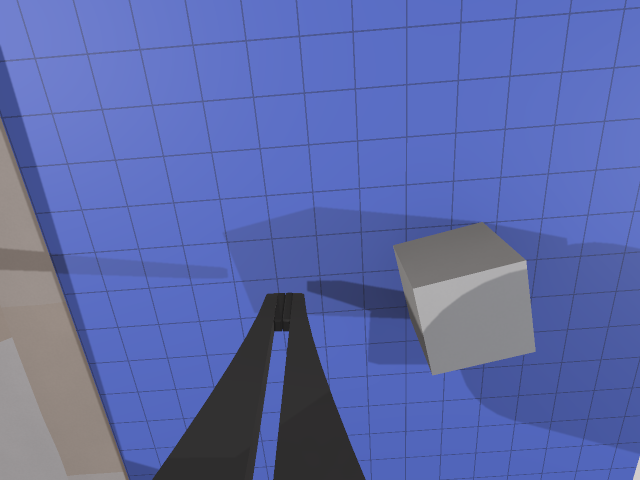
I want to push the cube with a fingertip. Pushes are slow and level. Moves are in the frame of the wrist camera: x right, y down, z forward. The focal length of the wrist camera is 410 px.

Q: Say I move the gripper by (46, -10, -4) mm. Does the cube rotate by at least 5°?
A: Yes.

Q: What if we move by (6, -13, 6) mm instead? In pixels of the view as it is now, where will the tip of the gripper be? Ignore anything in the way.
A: (303, 258)
